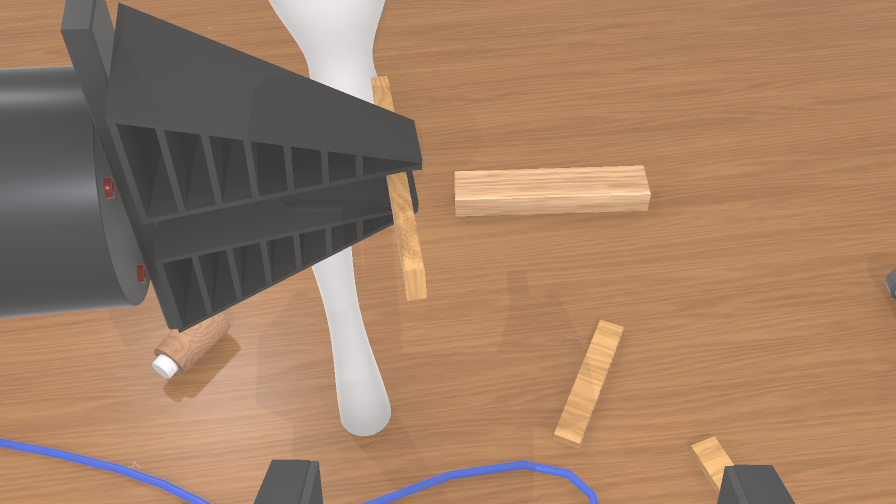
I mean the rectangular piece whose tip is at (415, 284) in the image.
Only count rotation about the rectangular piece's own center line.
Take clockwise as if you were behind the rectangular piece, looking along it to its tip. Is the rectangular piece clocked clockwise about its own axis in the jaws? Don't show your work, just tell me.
yes
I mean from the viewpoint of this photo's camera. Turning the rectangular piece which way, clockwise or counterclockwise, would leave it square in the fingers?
clockwise
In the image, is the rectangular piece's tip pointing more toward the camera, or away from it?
toward
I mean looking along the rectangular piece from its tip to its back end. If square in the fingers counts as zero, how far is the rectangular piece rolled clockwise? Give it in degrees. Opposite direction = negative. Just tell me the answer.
-6
